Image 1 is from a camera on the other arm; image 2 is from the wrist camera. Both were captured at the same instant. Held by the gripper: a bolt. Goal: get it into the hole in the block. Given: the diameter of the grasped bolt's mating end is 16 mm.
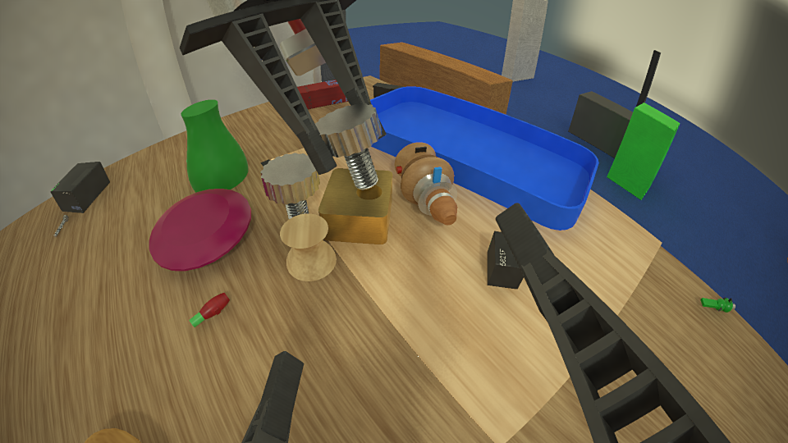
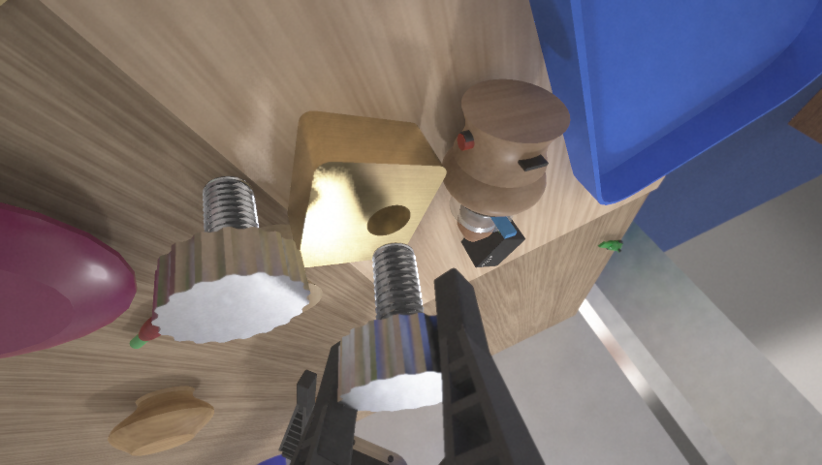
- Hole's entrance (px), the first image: [369, 191]
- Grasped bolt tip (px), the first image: [366, 182]
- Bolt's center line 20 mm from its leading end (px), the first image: [357, 157]
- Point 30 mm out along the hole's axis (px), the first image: [368, 154]
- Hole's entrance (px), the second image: [389, 221]
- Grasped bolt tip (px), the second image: [393, 254]
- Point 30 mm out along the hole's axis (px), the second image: [418, 289]
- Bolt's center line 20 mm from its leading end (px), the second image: [398, 303]
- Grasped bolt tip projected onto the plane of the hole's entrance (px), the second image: [383, 230]
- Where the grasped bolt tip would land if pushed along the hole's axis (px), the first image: [367, 196]

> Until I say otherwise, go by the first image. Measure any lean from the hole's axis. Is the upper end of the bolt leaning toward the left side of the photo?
Yes

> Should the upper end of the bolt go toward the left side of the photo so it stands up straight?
No

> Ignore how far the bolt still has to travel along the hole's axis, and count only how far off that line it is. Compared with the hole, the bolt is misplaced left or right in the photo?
Left

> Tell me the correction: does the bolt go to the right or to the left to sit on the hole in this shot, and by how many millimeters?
To the right, 1 millimeter

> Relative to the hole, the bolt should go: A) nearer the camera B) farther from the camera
B

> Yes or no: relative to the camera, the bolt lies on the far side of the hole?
No

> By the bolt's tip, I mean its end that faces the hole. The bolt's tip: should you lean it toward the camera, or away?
away

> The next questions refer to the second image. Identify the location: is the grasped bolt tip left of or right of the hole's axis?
Left

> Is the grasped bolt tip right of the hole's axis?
No
